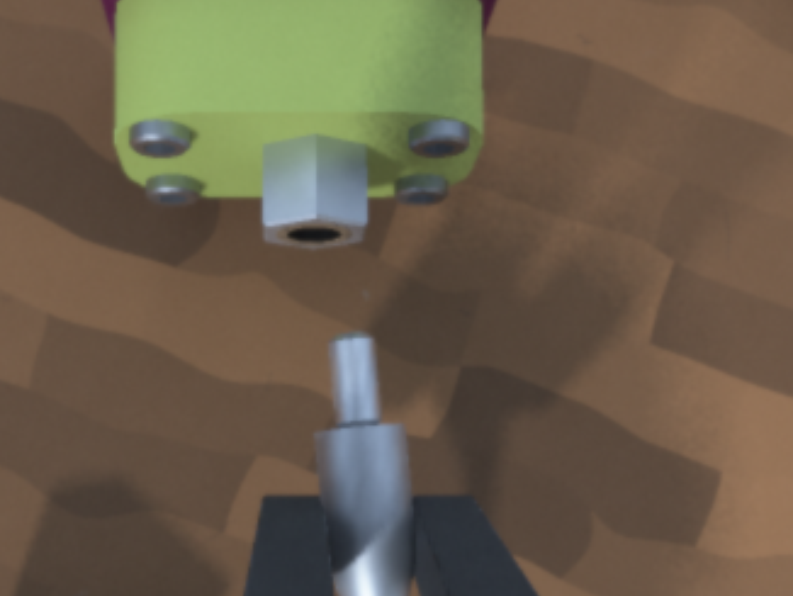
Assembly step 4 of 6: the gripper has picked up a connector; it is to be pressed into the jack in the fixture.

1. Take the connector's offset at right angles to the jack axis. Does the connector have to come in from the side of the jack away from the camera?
Yes
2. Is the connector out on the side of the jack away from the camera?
Yes
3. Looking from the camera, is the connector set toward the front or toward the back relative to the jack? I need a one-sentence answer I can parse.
It is set toward the back.
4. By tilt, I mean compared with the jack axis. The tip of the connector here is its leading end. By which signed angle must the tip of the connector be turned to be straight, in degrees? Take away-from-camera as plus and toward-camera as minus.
+5.1°
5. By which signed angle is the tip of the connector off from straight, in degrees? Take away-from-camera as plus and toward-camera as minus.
-5.1°
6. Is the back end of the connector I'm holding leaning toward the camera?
No.
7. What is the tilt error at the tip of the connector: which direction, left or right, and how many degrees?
Left, 5.2°
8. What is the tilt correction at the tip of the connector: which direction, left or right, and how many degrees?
Right, 5.2°
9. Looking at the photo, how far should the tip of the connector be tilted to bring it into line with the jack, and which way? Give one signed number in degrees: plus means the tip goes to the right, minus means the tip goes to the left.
5.2°
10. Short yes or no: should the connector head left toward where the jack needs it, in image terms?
Yes
